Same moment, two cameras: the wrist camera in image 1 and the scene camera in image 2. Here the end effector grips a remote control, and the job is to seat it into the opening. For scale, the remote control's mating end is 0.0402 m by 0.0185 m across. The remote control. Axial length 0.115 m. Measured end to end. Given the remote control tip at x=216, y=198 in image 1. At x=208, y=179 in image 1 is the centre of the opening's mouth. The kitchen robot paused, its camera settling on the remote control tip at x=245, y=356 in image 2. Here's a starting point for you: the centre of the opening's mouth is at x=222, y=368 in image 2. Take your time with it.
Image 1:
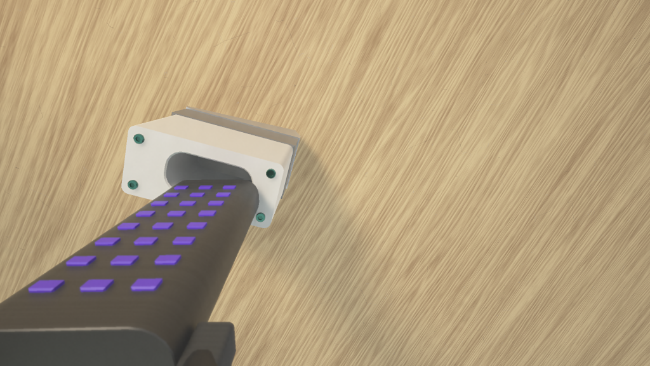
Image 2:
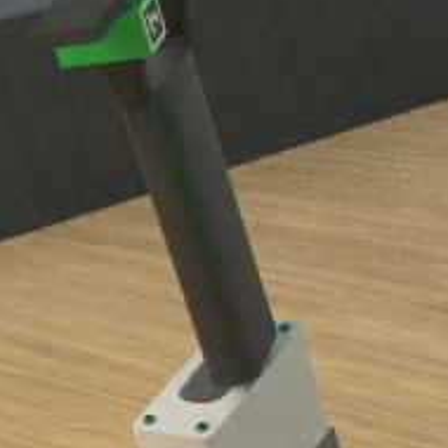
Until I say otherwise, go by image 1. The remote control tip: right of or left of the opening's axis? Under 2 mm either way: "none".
right
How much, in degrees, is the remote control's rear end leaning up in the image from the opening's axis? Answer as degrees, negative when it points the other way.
+3
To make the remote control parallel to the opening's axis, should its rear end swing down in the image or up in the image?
down
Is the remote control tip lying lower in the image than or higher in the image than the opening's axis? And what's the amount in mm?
8.6 mm lower
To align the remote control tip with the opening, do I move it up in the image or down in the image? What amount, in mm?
8.6 mm up
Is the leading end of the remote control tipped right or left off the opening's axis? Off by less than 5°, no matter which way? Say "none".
none
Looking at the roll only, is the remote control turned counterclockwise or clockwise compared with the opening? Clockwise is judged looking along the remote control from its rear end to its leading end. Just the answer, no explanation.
counterclockwise
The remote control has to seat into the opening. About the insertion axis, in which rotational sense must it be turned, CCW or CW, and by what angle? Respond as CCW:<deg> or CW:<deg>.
CW:15
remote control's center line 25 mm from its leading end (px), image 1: x=202, y=214
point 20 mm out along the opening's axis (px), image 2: x=208, y=323
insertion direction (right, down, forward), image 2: [0.27, 0.84, 0.46]
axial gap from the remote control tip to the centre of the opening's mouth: 2.3 mm
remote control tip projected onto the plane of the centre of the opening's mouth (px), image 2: x=246, y=361
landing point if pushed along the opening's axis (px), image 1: x=217, y=197
